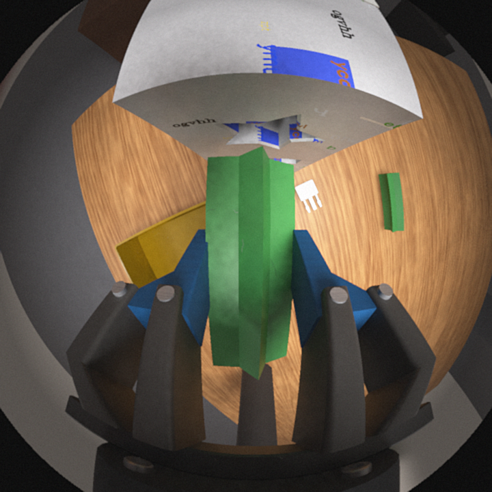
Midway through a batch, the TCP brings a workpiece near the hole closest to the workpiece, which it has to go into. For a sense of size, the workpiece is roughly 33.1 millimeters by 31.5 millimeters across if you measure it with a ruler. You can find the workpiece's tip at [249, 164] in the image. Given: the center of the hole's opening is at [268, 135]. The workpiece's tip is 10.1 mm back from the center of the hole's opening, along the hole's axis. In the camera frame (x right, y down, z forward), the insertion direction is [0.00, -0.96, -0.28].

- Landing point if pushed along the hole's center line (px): [249, 140]
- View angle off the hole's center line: 71°

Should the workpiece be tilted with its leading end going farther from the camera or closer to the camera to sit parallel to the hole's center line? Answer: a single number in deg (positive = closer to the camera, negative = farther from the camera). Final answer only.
12

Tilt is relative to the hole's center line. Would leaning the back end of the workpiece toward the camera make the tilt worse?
Yes

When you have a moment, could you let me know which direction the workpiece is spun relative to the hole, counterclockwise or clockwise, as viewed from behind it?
Counterclockwise
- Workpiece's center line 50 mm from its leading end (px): [249, 290]
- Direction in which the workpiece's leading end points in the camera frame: [0.00, -1.00, -0.07]

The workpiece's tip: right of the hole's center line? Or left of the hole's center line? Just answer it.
Left

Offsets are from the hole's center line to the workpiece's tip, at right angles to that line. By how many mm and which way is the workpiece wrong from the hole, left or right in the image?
7.3 mm left

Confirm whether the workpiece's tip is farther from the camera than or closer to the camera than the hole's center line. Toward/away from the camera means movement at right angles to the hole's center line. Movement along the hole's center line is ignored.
Farther

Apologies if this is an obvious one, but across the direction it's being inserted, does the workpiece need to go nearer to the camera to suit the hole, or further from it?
nearer
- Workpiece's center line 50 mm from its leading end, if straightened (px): [249, 281]
